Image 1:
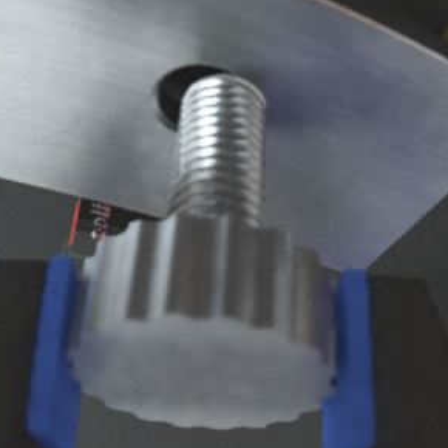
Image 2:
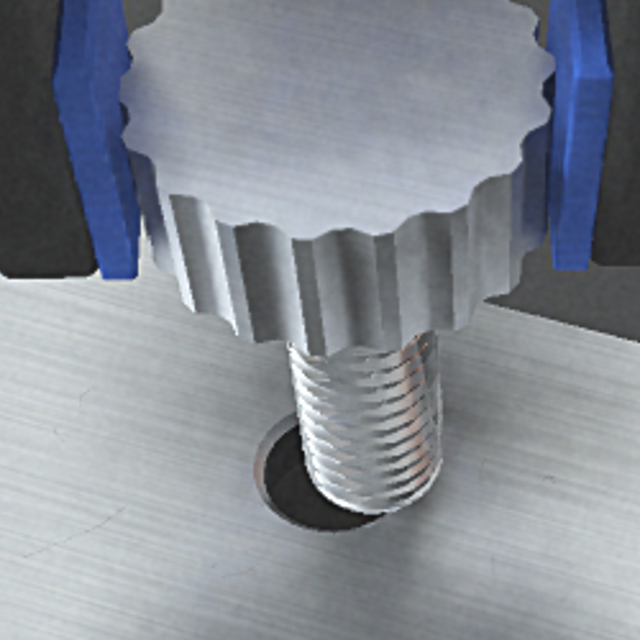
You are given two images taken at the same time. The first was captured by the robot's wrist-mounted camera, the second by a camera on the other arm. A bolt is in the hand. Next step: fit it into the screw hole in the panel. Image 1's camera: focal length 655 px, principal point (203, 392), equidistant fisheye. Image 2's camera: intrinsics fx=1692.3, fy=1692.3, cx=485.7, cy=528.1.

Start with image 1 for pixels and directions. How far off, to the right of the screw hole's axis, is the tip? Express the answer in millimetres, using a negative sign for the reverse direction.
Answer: 3.4
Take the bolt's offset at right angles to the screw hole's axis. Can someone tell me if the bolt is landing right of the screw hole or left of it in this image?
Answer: It's landing right of it.
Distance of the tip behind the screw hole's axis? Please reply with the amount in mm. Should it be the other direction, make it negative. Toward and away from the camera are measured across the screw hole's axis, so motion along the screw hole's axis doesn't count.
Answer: -0.2
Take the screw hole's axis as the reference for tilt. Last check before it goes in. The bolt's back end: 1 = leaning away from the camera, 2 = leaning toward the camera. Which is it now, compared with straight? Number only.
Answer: 1
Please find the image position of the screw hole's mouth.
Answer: (200, 102)
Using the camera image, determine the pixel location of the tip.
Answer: (224, 104)
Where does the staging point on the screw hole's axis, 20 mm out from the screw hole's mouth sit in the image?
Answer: (193, 206)
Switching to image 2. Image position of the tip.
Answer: (375, 459)
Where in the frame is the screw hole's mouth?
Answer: (335, 465)
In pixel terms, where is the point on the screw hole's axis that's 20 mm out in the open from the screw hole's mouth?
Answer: (324, 308)
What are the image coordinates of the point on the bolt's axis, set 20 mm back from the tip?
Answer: (359, 307)
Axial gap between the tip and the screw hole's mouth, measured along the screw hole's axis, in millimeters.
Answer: 0.4 mm
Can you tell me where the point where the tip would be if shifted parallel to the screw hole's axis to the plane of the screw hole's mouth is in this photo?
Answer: (375, 462)
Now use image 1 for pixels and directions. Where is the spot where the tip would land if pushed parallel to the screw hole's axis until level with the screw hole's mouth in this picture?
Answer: (224, 102)
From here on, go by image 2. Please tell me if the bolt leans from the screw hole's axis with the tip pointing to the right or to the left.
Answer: Right
